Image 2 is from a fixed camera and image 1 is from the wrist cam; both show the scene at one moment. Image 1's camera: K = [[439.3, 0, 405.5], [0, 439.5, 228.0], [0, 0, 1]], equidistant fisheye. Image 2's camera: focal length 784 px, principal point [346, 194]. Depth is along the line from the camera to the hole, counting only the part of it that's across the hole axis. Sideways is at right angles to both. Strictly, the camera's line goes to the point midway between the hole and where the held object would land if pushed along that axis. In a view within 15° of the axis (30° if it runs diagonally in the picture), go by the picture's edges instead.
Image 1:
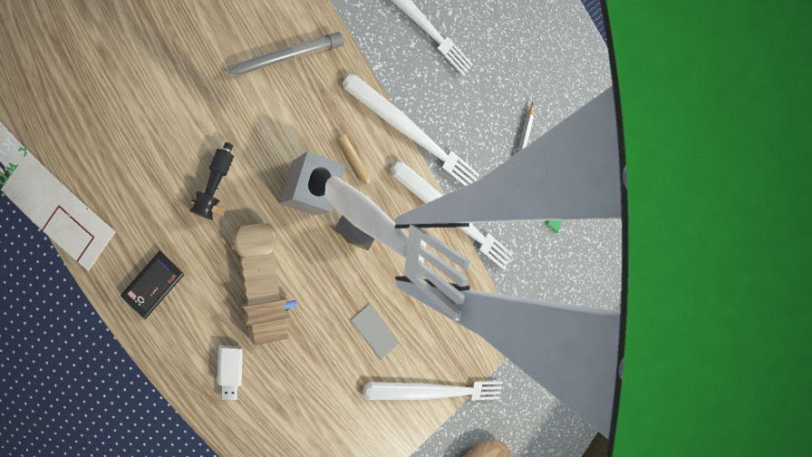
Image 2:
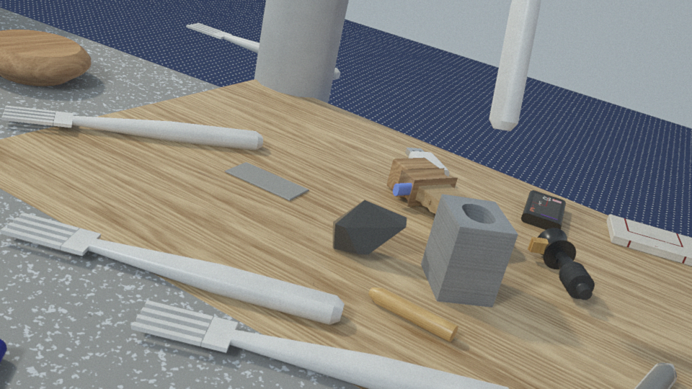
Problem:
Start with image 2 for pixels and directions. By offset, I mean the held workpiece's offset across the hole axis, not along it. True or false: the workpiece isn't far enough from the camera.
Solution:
False

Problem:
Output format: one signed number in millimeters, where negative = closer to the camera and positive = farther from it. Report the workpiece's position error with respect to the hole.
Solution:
11

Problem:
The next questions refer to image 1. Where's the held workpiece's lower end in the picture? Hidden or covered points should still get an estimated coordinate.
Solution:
[332, 188]

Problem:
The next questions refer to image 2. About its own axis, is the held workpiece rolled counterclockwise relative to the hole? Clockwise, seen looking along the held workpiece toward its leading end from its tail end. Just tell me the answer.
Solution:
Yes

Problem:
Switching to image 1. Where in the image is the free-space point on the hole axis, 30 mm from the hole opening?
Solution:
[334, 175]

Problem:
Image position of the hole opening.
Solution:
[319, 181]

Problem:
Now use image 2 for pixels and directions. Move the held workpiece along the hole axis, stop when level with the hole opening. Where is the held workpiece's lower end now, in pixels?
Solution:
[477, 204]

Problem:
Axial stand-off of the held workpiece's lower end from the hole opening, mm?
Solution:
41 mm

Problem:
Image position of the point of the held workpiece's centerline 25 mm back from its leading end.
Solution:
[511, 77]

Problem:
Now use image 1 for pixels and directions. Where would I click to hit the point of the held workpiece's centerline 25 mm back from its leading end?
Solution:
[342, 197]

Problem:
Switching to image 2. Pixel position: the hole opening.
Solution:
[478, 213]

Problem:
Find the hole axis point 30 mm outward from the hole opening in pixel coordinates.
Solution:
[496, 157]

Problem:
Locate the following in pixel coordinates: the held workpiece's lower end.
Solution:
[501, 129]

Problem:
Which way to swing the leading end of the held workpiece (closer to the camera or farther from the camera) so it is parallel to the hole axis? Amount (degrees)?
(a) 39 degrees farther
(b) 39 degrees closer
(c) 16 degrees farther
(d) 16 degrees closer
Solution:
c

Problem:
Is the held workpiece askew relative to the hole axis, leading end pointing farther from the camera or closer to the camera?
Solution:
Closer

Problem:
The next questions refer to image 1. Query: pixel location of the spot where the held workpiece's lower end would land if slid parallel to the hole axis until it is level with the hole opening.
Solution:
[311, 194]

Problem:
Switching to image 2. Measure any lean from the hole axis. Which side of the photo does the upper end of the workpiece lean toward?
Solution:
The left.

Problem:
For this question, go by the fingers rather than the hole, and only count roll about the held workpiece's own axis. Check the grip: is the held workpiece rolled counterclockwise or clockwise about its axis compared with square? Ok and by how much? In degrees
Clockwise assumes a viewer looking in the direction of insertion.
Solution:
1 degree clockwise
